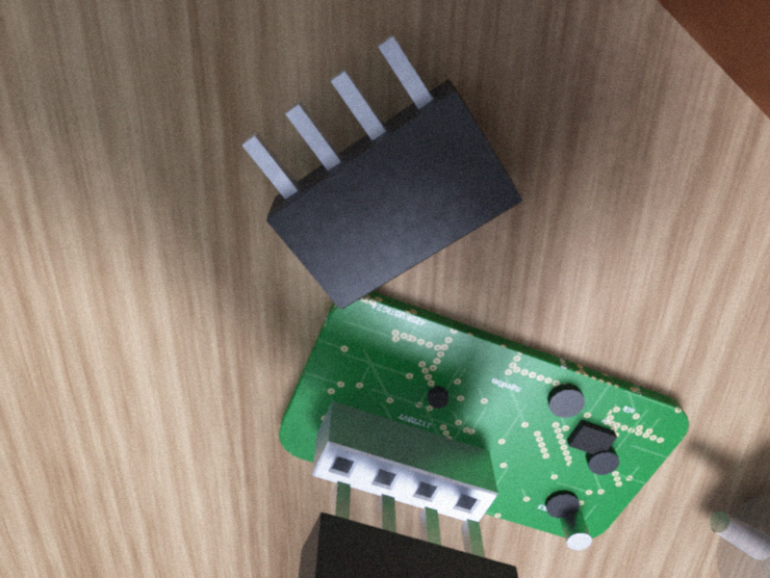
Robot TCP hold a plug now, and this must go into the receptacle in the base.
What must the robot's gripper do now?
It's lined up and straight, so guide it straight in.
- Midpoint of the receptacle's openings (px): (405, 486)
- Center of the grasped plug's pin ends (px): (407, 506)
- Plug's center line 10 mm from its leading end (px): (409, 555)
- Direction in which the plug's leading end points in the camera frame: [-0.01, -0.48, 0.88]

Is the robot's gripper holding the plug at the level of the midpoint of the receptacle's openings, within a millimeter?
No
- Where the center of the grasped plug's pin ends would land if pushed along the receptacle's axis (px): (406, 486)
